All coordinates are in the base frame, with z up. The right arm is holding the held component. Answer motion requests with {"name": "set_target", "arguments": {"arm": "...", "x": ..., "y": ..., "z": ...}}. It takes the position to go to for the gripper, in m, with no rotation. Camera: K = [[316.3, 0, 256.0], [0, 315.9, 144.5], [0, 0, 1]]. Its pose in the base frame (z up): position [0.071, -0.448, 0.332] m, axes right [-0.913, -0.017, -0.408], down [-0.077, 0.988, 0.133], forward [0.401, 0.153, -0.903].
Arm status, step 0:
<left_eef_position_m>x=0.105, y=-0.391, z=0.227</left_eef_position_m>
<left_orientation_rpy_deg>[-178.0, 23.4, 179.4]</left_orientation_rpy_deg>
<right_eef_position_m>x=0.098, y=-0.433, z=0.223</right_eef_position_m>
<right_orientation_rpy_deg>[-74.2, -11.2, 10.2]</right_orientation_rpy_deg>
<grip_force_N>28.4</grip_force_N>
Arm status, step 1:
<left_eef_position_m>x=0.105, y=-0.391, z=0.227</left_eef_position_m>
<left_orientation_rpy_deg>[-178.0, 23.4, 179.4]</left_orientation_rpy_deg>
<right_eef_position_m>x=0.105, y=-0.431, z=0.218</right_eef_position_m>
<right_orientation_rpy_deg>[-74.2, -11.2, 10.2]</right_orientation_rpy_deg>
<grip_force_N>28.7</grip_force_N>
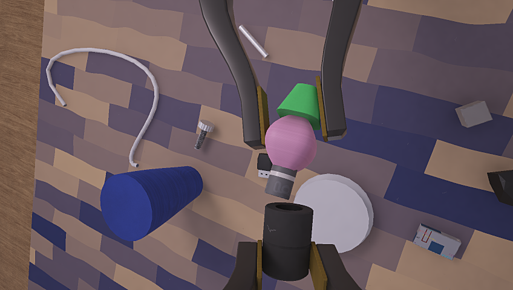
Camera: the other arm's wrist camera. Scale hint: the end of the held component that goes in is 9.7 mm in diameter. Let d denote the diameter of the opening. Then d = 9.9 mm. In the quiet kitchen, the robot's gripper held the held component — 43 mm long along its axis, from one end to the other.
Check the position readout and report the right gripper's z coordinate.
0.218 m
